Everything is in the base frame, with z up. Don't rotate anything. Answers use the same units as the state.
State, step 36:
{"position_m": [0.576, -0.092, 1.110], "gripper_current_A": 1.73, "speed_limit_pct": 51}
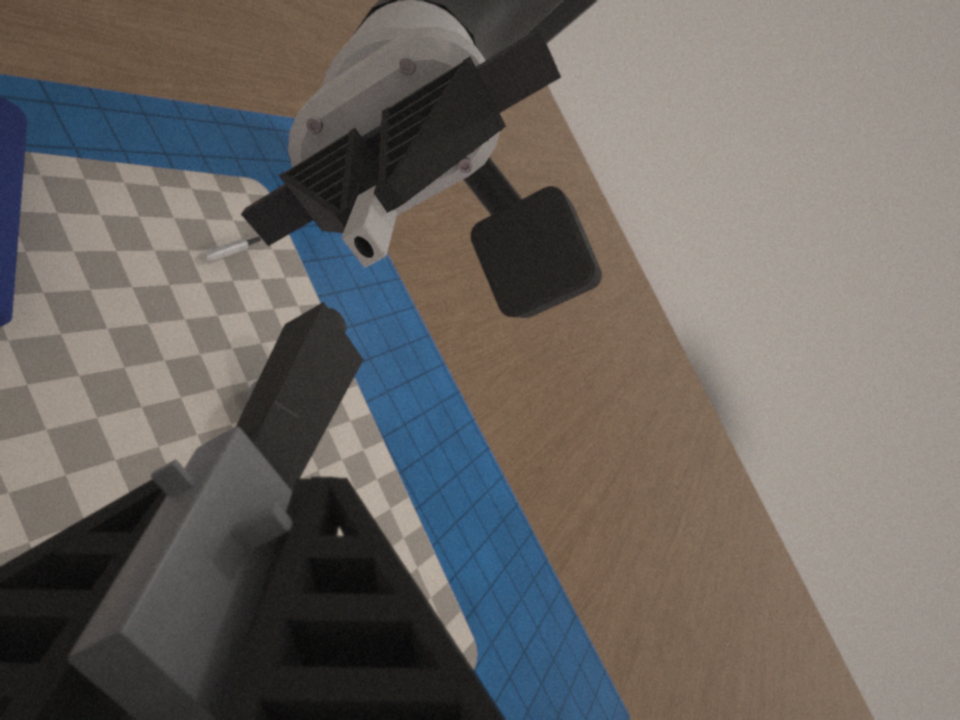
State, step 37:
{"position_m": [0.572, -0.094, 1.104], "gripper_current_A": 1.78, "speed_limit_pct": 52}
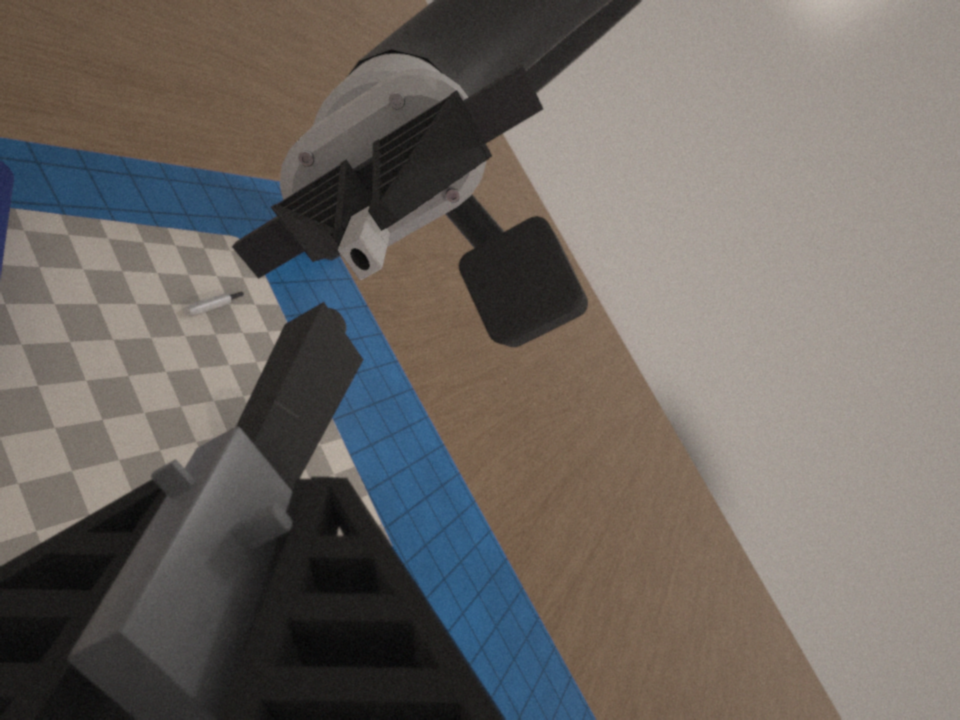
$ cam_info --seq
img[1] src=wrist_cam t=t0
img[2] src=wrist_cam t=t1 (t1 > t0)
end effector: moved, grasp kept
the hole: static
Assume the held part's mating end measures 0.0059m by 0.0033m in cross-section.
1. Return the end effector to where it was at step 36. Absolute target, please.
[0.576, -0.092, 1.110]

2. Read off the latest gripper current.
1.78 A
